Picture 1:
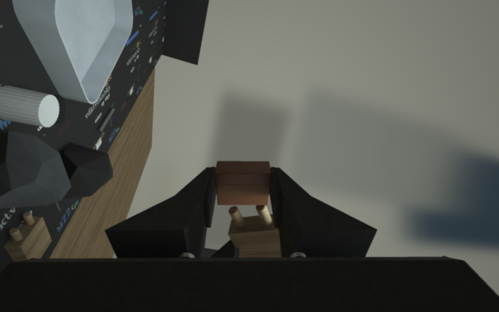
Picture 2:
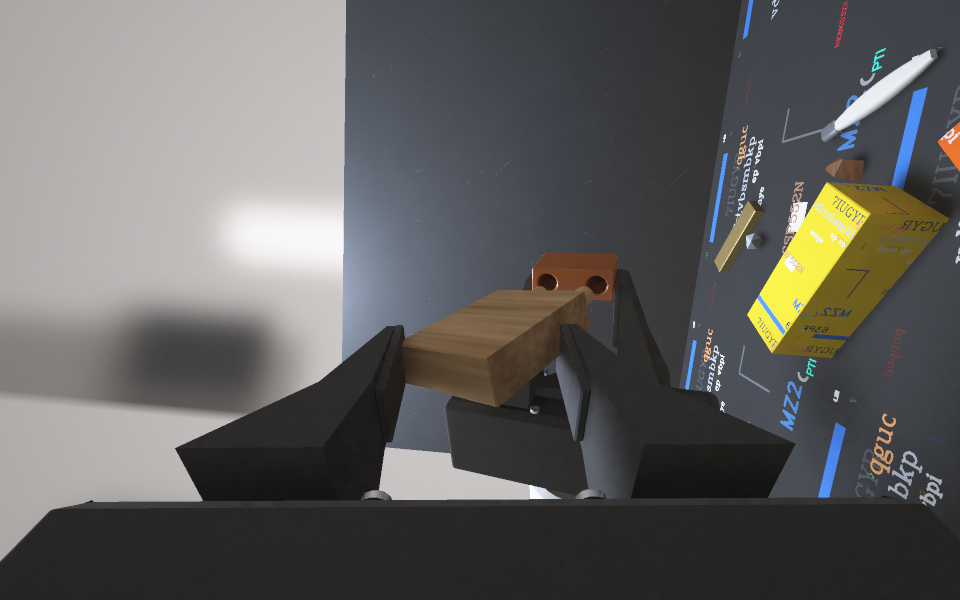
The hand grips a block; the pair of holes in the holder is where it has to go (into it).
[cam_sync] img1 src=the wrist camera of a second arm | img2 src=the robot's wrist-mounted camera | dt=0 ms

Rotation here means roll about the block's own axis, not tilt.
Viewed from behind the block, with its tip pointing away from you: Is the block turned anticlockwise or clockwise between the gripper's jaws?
Anticlockwise

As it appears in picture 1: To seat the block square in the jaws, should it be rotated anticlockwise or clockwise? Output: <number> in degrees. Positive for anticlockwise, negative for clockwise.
14.4

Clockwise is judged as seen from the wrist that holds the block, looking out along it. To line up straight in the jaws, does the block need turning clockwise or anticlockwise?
Clockwise
